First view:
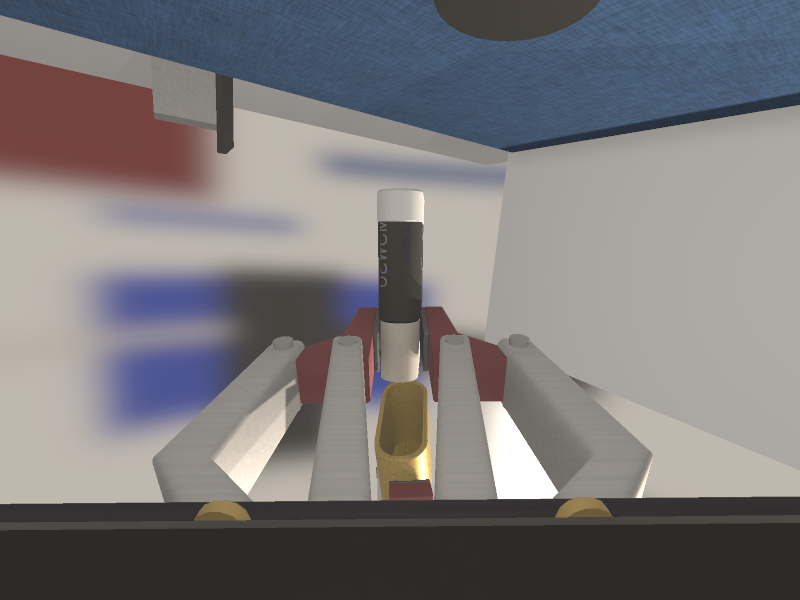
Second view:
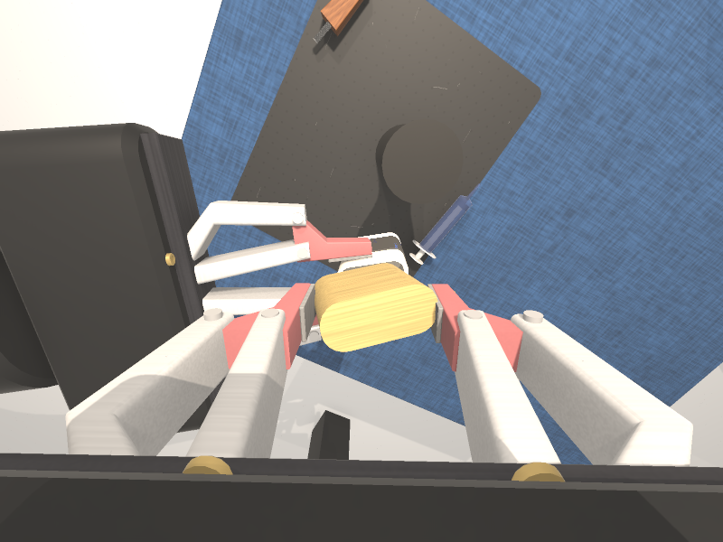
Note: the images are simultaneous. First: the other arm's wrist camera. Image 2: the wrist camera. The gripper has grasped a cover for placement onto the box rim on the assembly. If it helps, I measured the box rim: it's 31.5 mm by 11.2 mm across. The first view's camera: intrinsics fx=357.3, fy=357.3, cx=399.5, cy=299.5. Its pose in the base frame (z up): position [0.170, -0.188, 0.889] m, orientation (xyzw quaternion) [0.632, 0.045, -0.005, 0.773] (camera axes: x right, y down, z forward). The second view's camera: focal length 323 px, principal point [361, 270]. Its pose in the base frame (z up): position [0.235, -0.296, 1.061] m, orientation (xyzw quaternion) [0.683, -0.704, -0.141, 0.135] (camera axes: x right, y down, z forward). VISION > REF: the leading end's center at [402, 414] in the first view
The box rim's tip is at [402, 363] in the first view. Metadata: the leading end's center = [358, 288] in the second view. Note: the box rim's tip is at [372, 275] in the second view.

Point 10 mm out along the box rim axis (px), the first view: [402, 391]
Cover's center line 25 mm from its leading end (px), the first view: [408, 469]
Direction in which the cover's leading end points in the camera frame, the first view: [-0.08, -0.91, -0.41]
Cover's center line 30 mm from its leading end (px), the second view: [378, 314]
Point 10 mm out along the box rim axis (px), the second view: [372, 283]
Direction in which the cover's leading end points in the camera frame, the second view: [-0.21, -0.21, 0.95]
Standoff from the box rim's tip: 15.2 mm
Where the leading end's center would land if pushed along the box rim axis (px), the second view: [359, 275]
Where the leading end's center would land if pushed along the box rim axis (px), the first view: [403, 369]
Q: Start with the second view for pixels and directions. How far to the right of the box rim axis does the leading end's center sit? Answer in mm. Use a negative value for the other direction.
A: -5.5
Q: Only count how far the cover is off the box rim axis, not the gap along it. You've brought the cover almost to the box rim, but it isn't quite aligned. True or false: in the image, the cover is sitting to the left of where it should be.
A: True
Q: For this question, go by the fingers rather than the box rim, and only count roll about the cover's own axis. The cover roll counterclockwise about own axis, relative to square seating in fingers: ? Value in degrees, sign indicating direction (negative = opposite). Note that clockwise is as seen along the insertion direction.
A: 9
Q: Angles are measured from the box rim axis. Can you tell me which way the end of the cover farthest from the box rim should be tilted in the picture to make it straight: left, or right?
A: Left
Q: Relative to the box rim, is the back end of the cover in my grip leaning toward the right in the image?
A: Yes
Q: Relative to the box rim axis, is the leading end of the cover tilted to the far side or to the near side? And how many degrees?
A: Far side, 6°
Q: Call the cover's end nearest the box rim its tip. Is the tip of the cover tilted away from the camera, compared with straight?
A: Yes
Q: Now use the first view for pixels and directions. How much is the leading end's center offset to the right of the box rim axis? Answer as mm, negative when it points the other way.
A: 0.3
